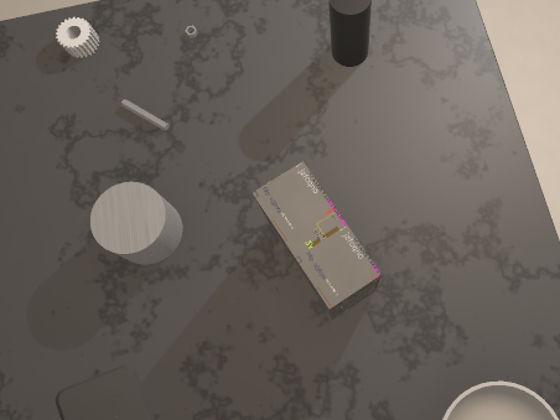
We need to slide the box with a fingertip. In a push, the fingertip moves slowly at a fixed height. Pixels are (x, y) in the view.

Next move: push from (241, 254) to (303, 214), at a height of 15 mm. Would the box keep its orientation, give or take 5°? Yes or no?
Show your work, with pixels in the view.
In the view, it goes mostly right.
The center of mass is at (318, 245). Projected to the push's height, it's at (320, 252).
The push's line passes above the center of mass.
Pushing right, above the center of mass, turns it clockwise.
Answer: No
